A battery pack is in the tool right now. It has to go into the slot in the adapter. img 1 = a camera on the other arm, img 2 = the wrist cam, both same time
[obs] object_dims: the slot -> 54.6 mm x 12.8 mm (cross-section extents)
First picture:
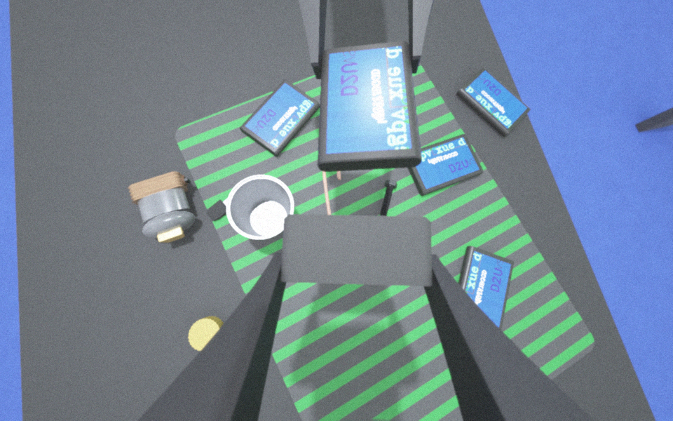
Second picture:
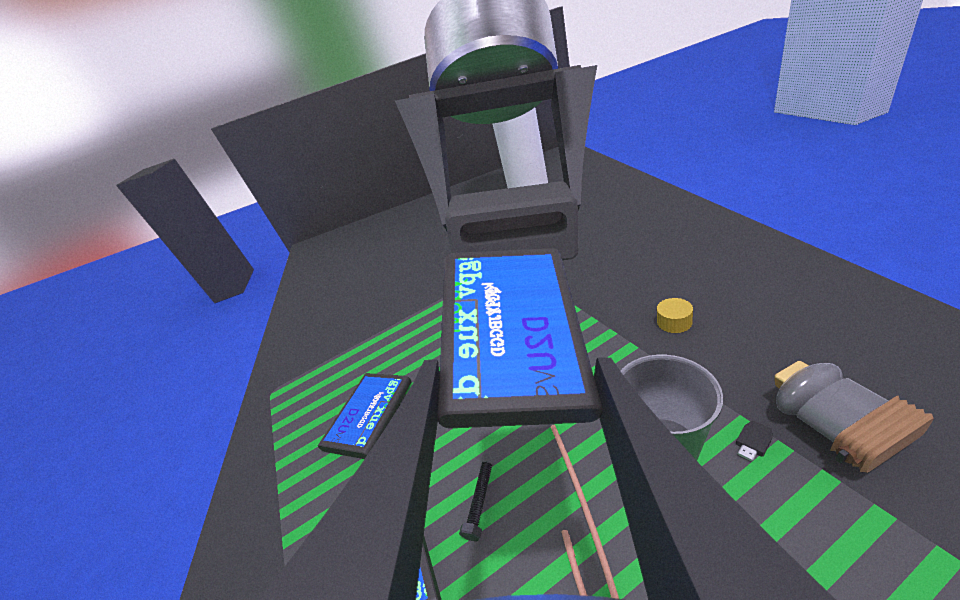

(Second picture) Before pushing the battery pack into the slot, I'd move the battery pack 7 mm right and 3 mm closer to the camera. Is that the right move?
No. Tilt the battery pack's back end 15° closer to the camera, pivoting on its leading end. Roll it 6° counterclockwise, as seen from its back end. Then make that move, and push it straight in.
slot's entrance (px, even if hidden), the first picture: [355, 217]
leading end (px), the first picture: [368, 165]
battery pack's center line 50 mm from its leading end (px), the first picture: [366, 89]
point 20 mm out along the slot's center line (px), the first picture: [355, 177]
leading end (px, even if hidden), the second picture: [502, 258]
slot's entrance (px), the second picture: [513, 229]
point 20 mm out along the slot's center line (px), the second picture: [515, 244]
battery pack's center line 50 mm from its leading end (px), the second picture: [511, 345]
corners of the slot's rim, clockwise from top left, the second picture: [458, 224], [566, 210], [567, 234], [462, 247]
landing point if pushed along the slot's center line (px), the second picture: [500, 236]
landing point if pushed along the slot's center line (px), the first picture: [368, 218]

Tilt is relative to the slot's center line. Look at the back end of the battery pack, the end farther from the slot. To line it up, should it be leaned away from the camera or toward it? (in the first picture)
Toward it

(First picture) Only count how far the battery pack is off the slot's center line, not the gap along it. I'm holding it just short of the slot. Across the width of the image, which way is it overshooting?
To the right.

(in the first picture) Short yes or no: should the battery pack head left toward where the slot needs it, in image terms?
Yes
